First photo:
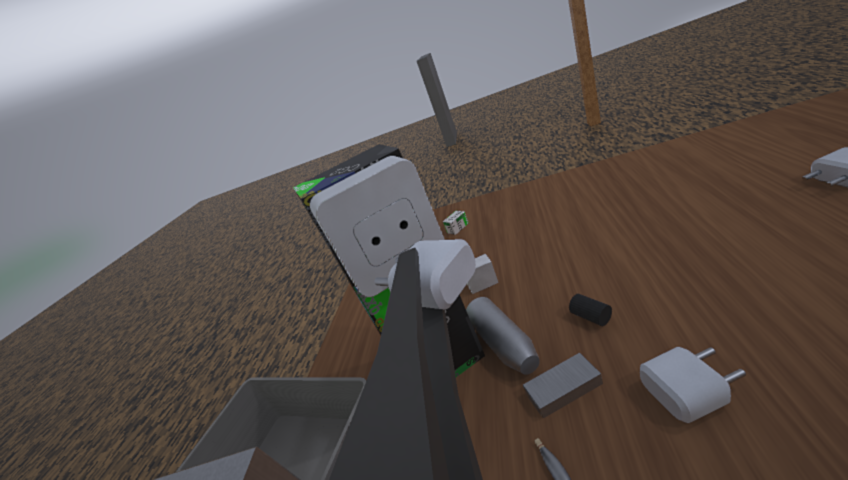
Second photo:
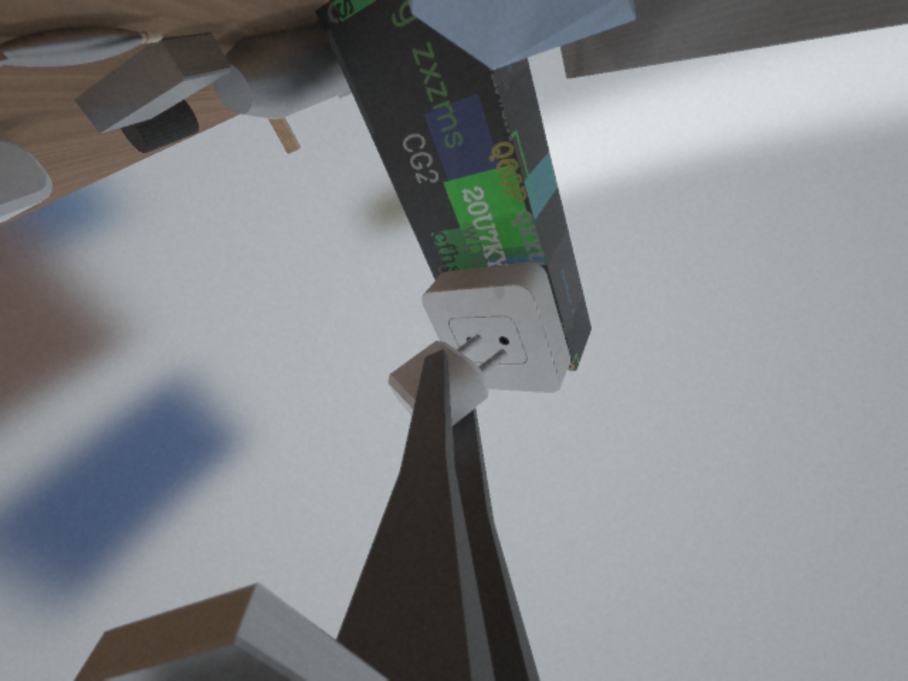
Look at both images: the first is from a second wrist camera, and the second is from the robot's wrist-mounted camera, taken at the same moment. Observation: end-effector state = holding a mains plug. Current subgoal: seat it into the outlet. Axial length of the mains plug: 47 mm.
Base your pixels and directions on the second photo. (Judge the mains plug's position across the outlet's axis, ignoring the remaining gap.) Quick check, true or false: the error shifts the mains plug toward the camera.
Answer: True
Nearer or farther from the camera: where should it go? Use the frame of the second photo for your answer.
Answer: farther
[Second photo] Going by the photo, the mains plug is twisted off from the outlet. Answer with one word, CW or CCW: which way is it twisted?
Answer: CW
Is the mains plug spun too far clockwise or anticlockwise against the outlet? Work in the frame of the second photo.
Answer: clockwise
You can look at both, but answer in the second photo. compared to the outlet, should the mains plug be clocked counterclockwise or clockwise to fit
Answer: counterclockwise
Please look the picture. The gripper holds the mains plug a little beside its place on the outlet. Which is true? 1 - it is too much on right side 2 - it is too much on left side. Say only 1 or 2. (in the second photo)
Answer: 1
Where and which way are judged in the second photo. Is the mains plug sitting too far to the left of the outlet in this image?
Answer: No
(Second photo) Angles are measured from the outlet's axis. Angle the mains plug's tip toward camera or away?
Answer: away
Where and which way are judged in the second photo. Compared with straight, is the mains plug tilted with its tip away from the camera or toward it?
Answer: It's tilted with its tip toward the camera.
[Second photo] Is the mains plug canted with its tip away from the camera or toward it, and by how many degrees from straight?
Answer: Tip toward the camera, 22.7°
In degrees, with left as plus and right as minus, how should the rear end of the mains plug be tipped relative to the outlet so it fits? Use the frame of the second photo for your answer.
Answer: -20.7°
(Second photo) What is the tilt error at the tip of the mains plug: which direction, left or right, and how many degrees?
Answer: Right, 20.7°
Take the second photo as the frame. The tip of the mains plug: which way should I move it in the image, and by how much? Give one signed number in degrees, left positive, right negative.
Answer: 20.7°
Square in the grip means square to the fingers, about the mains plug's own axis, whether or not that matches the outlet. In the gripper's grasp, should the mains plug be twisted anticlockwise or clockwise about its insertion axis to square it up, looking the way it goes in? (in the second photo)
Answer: Anticlockwise
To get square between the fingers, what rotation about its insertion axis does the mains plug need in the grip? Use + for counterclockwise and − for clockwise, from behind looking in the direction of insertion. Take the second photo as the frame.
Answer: 7.6°
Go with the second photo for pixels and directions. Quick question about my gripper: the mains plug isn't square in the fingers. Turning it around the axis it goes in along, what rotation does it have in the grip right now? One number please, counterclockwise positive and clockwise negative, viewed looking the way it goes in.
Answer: -7.6°
